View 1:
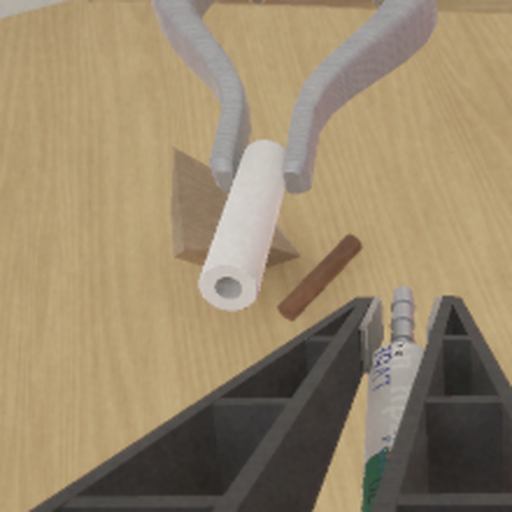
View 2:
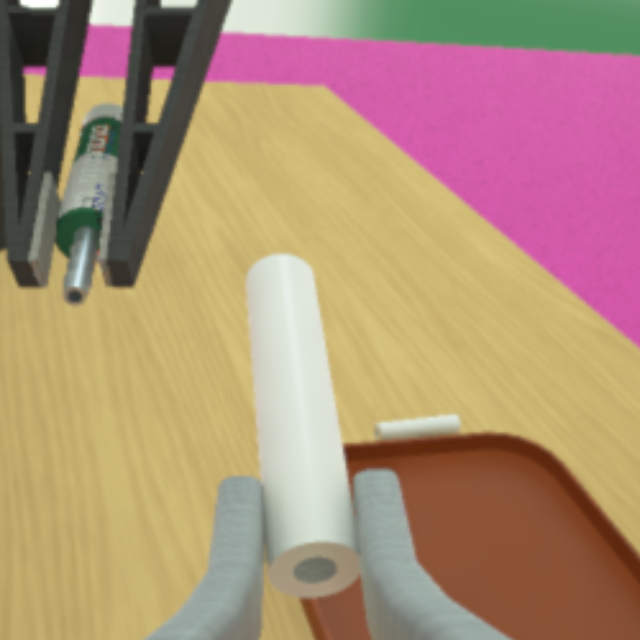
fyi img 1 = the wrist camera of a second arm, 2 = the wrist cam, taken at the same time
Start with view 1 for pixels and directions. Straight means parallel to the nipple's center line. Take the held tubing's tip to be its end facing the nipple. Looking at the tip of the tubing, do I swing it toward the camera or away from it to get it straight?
Away
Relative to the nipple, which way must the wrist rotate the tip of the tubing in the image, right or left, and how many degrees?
Right, 2 degrees
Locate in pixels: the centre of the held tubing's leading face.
[228, 288]
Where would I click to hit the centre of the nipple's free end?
[403, 293]
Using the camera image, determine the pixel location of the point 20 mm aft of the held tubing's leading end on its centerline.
[245, 230]
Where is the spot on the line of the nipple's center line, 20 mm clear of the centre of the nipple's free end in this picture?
[404, 225]
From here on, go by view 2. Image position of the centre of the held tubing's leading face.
[279, 280]
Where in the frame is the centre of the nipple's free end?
[74, 296]
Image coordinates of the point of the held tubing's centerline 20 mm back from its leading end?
[291, 374]
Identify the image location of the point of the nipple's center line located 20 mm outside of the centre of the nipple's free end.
[57, 379]
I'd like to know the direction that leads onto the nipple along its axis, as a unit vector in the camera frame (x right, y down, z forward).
[-0.11, -0.53, 0.84]
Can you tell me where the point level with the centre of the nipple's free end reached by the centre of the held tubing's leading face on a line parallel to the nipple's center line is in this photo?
[279, 275]
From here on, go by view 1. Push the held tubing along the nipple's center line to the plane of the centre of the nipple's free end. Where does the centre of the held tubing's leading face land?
[227, 293]
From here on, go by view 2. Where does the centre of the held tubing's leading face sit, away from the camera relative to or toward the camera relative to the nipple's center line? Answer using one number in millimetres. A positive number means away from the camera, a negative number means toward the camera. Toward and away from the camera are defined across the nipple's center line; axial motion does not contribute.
-5.0
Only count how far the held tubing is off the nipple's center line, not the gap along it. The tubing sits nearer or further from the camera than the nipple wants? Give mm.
Nearer, 5.0 mm.
